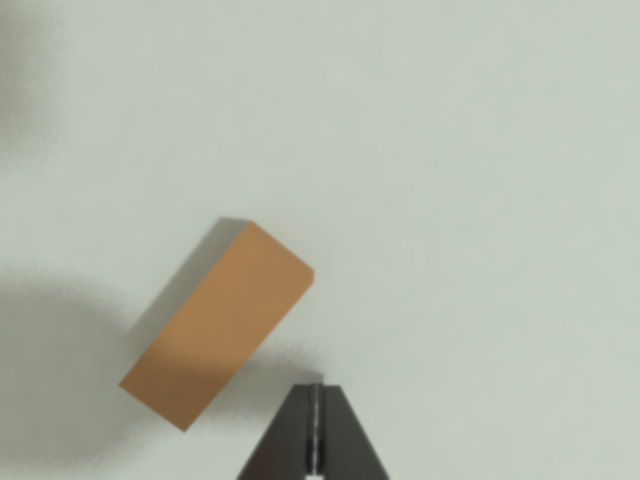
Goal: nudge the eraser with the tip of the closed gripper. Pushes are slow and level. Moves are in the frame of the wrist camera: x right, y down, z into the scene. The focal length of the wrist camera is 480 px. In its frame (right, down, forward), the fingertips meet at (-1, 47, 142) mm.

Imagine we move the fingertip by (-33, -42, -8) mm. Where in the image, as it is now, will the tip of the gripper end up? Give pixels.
(198, 257)

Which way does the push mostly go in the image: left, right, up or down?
up

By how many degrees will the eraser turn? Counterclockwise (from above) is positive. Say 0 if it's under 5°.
48

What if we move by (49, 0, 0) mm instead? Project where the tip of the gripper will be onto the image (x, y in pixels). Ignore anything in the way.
(483, 399)

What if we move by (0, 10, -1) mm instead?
(316, 433)
